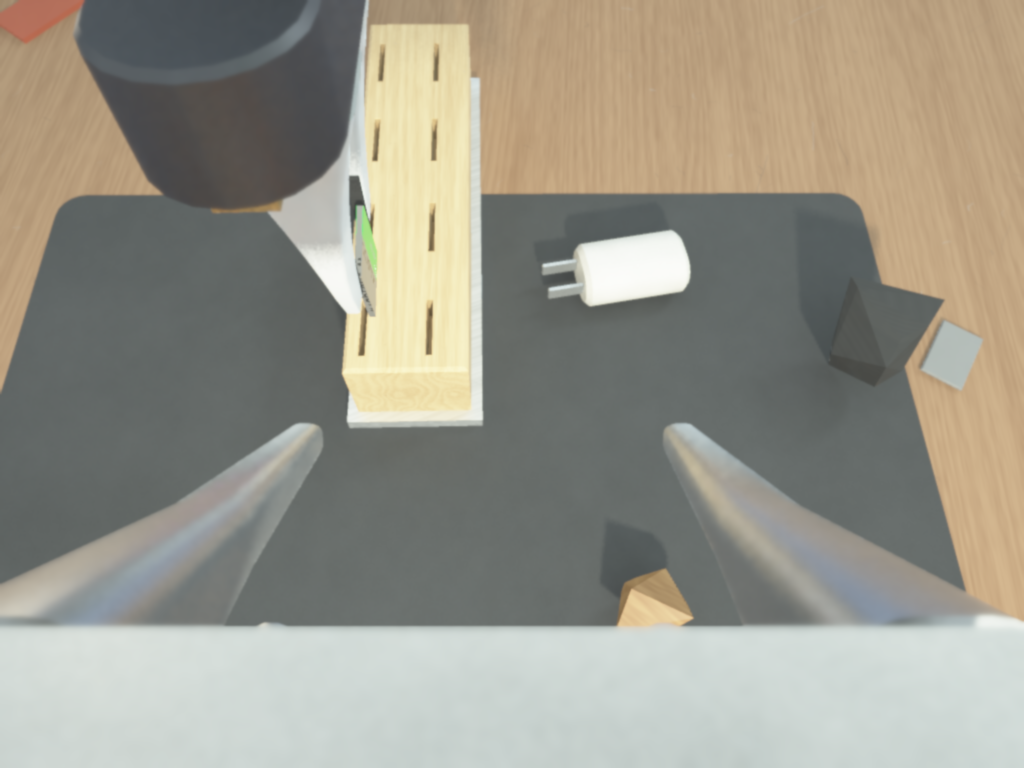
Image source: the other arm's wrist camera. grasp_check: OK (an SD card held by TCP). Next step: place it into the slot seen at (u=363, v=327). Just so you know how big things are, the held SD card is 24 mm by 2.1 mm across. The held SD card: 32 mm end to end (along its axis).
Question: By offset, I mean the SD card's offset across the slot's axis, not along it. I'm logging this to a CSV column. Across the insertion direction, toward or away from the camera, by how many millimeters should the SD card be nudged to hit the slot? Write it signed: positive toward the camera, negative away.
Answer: -3.9

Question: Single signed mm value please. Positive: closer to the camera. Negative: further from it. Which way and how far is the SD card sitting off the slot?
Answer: 3.9

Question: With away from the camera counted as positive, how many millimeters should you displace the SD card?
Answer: 3.9 mm

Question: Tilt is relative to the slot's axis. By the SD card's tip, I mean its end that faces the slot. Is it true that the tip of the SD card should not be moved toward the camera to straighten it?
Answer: No

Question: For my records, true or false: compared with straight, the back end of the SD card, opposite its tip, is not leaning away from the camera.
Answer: True

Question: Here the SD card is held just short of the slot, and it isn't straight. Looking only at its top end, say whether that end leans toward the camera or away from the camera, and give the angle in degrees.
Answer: Toward the camera, 9.1°

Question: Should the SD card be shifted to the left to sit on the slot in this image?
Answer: Yes

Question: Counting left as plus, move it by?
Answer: 8.0 mm

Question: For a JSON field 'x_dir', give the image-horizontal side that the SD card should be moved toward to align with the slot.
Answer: left
